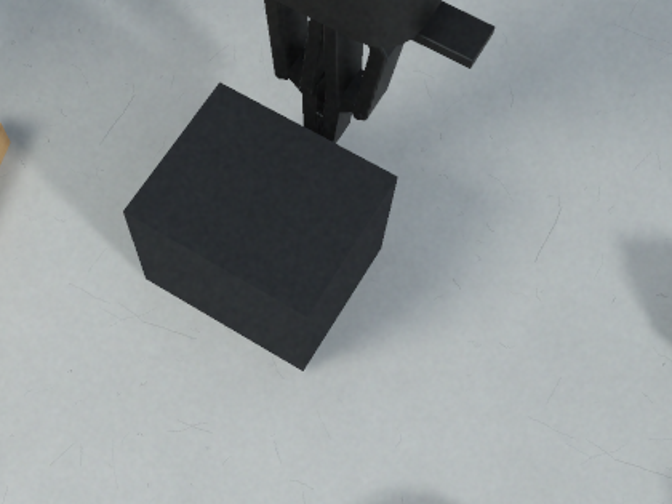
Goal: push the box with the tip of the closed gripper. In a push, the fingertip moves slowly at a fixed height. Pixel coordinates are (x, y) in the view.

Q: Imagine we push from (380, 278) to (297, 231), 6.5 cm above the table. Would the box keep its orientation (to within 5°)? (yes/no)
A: yes
